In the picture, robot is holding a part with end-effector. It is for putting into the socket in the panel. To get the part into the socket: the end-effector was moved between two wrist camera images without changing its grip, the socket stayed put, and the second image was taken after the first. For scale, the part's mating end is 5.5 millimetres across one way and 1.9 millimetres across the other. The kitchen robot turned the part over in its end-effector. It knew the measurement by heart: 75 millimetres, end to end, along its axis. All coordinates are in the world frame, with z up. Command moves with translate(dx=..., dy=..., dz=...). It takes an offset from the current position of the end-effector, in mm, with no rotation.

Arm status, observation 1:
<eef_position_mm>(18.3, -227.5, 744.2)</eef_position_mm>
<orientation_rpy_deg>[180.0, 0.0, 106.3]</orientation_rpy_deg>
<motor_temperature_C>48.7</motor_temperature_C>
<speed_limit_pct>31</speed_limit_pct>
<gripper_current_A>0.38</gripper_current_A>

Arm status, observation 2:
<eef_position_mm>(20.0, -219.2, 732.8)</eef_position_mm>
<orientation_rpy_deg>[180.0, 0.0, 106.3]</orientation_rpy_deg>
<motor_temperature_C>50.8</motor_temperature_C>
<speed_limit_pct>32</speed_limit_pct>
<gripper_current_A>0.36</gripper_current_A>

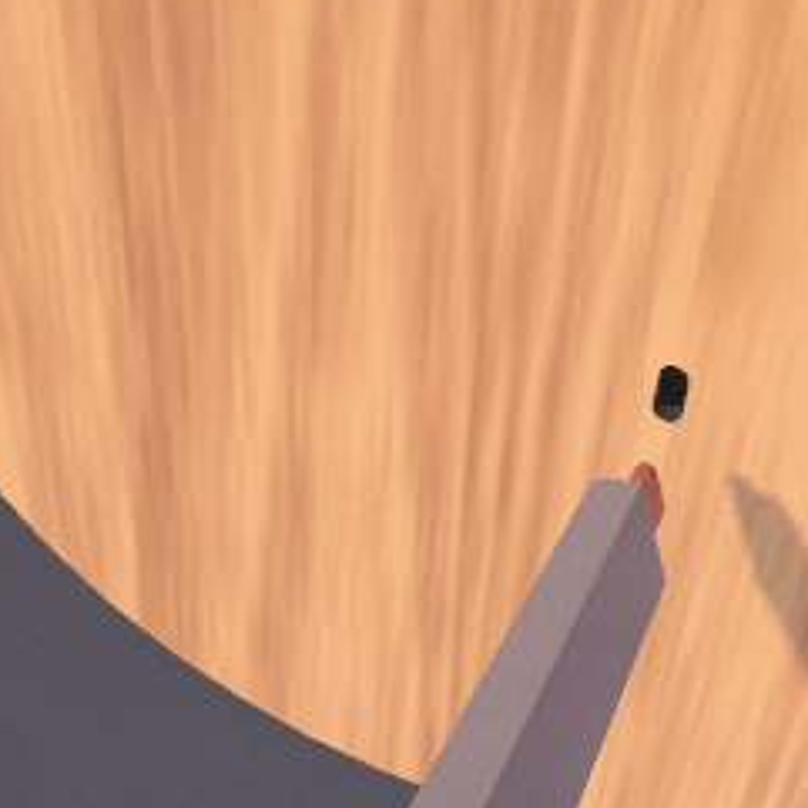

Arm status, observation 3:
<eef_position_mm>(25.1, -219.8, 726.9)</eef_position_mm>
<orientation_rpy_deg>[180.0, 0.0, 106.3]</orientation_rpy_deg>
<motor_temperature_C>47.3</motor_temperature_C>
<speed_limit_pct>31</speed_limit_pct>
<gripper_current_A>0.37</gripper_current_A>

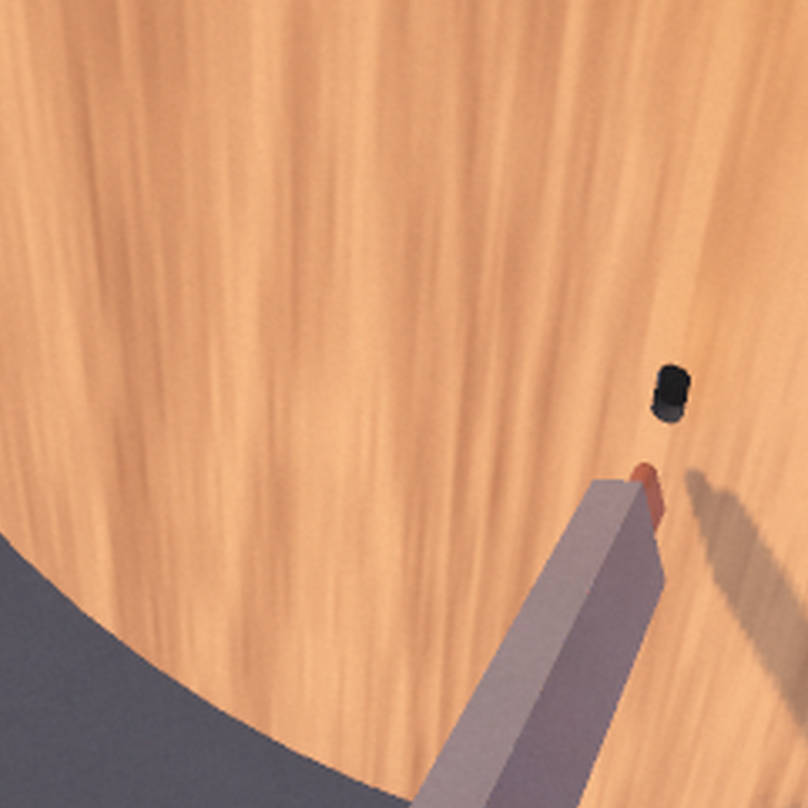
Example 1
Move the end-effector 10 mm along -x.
translate(dx=-10.0, dy=0.0, dz=0.0)
